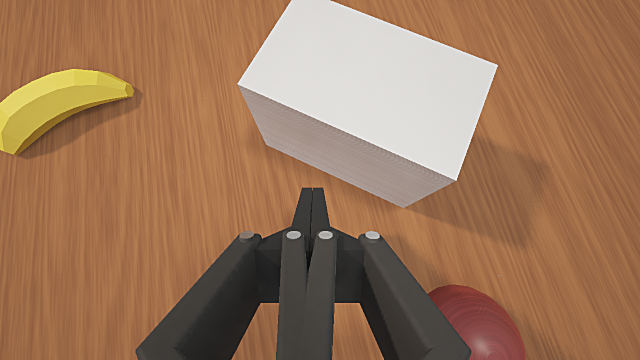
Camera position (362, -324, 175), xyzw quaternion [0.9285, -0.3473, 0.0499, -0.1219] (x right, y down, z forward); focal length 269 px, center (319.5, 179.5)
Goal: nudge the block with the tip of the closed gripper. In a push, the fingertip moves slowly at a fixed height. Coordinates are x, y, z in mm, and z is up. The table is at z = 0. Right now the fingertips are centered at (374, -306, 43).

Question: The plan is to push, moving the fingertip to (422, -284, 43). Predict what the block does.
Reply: It slides along with almost no turn.

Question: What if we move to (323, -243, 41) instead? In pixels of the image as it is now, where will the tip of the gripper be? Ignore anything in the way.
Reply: (158, 180)

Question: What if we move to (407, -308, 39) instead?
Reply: (362, 171)

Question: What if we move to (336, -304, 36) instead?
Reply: (252, 256)

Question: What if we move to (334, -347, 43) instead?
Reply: (304, 335)

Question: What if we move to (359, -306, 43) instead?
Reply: (288, 228)
